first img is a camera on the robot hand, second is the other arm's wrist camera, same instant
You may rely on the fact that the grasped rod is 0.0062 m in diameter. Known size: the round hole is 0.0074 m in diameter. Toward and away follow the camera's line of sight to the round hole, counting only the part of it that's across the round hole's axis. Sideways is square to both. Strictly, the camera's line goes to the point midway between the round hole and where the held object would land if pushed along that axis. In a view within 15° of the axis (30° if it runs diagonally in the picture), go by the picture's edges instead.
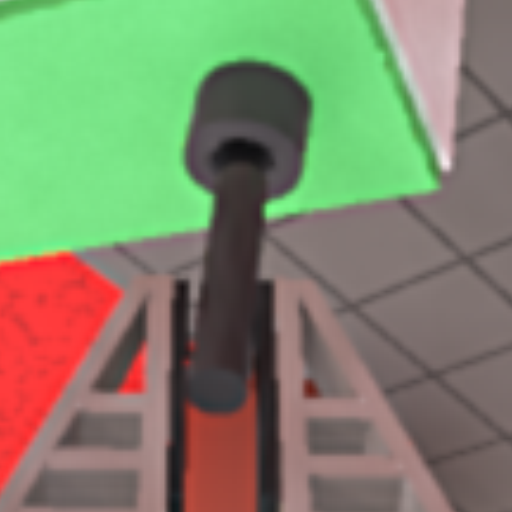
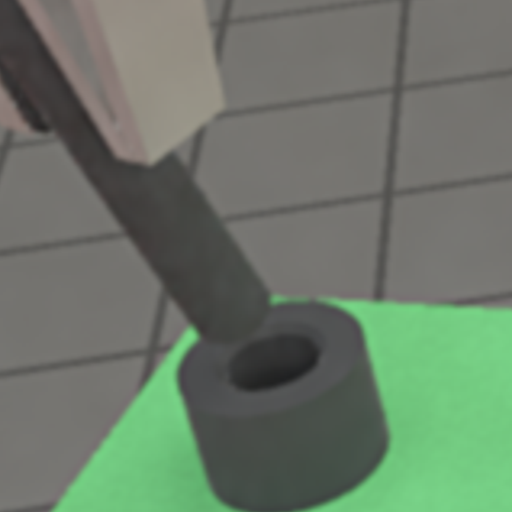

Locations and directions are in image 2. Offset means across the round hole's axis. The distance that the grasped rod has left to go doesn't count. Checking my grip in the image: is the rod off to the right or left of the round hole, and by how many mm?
Left, 1.7 mm
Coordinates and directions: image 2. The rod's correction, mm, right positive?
1.7 mm
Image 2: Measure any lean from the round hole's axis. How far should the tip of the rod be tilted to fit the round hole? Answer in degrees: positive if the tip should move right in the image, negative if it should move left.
-13.9°
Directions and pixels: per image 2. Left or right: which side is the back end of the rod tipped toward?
Left
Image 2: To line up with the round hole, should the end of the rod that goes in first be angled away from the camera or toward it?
toward
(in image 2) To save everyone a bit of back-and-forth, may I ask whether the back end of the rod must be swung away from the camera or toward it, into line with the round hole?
Away
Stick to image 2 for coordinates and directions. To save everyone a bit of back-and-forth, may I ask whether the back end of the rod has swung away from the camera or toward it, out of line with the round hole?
Toward
